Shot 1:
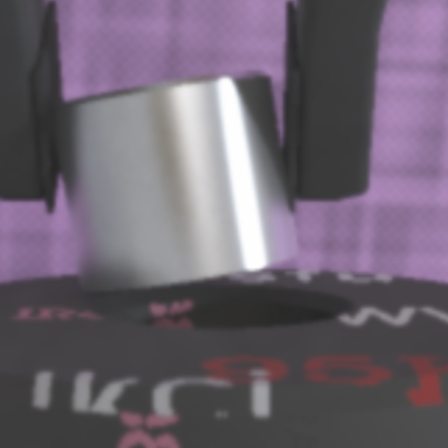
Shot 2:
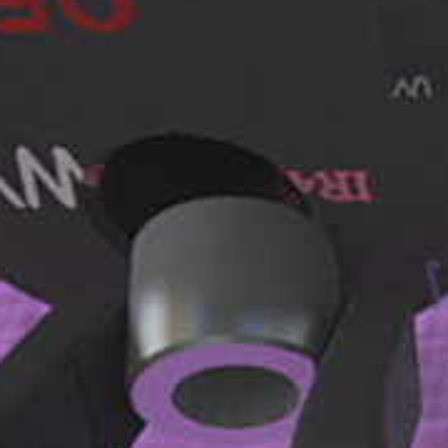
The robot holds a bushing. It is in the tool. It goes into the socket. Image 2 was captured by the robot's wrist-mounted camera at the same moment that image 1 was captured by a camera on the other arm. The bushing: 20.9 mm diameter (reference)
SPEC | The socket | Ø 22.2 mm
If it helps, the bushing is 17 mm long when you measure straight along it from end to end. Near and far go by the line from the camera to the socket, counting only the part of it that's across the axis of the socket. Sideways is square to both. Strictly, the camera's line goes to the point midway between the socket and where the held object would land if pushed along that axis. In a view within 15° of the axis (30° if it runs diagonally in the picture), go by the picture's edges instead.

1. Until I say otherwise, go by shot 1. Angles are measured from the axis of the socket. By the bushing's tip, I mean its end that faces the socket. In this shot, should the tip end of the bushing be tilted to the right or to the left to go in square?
It should be tilted to the left.

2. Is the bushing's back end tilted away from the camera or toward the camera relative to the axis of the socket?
away

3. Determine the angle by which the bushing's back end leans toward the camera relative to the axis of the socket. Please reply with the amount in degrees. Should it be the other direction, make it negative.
-3

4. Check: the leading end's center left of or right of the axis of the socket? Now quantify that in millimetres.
2.8 mm left

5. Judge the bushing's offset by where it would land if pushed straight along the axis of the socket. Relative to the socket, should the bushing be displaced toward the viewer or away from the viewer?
Toward the viewer
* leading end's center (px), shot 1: [190, 271]
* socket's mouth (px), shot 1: [220, 304]
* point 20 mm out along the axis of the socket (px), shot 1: [220, 85]
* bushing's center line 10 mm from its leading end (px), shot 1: [172, 166]
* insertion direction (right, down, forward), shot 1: [0.00, 0.98, 0.20]
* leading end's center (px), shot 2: [236, 260]
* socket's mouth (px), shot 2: [204, 218]
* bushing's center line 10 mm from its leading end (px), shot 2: [236, 337]
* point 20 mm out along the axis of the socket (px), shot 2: [165, 373]
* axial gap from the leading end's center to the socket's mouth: 2.6 mm
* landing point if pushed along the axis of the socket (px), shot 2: [240, 241]
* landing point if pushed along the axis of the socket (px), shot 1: [190, 298]
